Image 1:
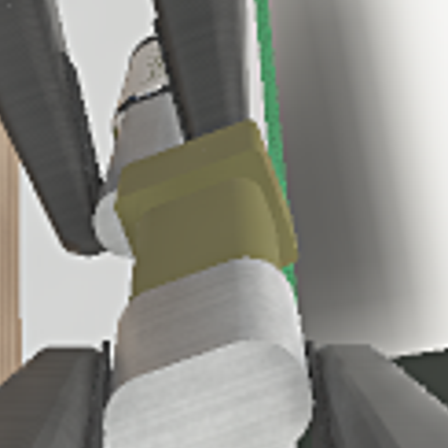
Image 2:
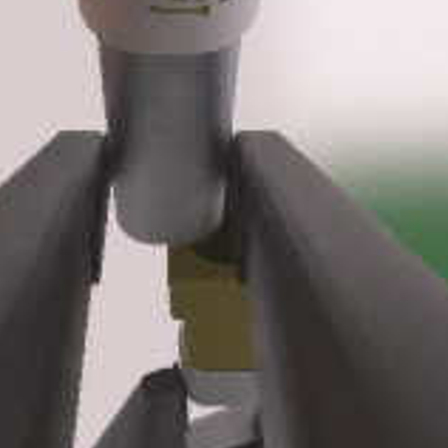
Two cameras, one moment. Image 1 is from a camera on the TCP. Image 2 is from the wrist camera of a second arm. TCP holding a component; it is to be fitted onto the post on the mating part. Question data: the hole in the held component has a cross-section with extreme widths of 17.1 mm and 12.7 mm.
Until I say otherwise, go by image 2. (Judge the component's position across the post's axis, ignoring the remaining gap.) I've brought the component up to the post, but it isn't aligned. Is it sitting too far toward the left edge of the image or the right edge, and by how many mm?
The right edge, 10.8 mm
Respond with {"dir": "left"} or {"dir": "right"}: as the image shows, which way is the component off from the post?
{"dir": "right"}
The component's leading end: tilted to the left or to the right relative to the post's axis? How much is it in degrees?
Left, 2°
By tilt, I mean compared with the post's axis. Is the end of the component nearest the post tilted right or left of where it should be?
left
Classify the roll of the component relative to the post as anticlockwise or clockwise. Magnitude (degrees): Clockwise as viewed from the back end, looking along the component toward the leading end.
Anticlockwise, 1°
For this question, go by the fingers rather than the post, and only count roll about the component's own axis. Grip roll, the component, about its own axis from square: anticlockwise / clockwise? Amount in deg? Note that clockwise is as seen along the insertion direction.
Anticlockwise, 20°
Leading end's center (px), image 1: (206, 194)
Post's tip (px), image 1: (144, 218)
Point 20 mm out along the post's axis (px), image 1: (136, 260)
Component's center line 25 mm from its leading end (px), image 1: (206, 242)
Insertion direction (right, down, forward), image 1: [0.04, -0.34, 0.94]
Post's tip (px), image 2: (169, 208)
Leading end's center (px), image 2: (240, 224)
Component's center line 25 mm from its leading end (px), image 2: (236, 281)
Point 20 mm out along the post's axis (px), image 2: (169, 254)
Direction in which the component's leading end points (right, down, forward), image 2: [-0.03, -0.44, -0.90]
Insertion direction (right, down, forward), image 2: [0.00, -0.42, -0.91]
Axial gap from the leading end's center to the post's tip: 3.4 mm
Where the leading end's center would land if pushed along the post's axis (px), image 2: (241, 216)
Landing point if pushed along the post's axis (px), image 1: (206, 188)
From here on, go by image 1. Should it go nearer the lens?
No
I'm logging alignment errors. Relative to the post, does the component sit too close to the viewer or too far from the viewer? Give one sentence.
It sits too close to the viewer.
